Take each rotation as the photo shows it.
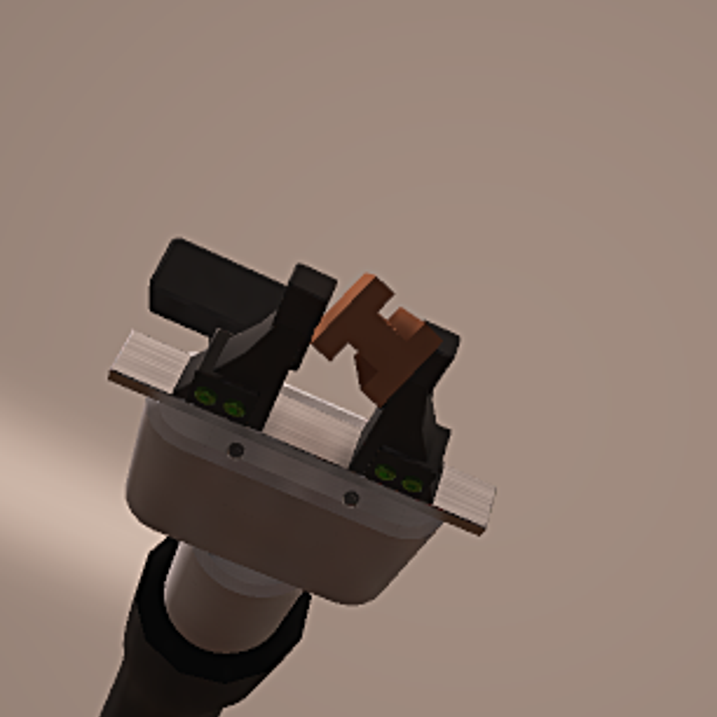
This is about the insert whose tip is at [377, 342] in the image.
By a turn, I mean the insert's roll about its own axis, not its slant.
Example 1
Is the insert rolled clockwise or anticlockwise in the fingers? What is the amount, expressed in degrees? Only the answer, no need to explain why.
19.4° clockwise

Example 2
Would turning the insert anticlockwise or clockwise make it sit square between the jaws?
anticlockwise
